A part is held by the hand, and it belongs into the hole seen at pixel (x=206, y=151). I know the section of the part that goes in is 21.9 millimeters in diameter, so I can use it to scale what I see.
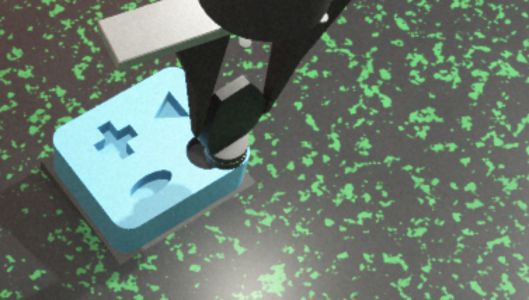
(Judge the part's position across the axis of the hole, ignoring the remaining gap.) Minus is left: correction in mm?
-10 mm
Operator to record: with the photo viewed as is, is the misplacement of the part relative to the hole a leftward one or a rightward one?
Rightward
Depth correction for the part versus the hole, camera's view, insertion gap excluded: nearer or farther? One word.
farther
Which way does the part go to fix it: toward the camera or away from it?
Away from the camera, 13 mm.
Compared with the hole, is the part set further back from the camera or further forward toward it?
Further forward
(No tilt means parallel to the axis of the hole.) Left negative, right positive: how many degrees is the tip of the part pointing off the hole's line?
3.9°
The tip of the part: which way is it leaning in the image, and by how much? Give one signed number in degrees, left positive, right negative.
-3.9°
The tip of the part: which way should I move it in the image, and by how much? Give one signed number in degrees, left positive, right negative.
3.9°
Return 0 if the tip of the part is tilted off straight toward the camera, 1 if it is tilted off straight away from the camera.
1
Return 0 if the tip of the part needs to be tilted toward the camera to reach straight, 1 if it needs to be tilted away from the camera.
0
